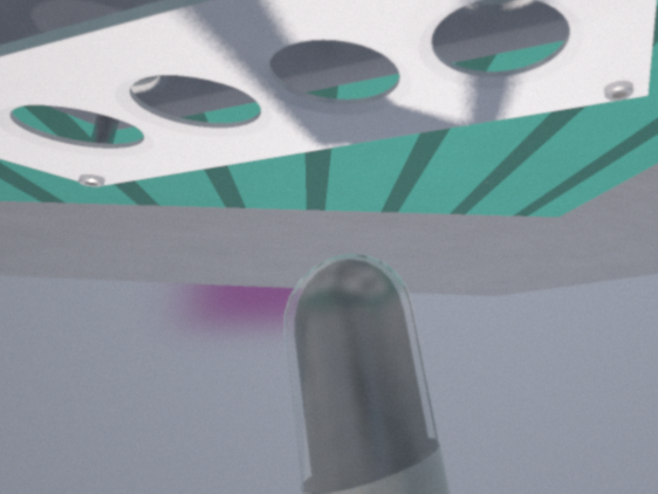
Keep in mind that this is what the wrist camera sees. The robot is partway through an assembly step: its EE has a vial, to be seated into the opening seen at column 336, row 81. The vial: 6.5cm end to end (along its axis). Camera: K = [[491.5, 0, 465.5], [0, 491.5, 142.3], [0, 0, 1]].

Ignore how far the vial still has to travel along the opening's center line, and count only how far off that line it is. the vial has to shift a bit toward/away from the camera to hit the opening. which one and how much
toward, 13 mm

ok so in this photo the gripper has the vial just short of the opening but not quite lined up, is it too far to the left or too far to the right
too far to the right

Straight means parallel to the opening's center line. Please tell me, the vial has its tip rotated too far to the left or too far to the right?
Too far to the left.

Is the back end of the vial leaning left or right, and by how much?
Right, 12°
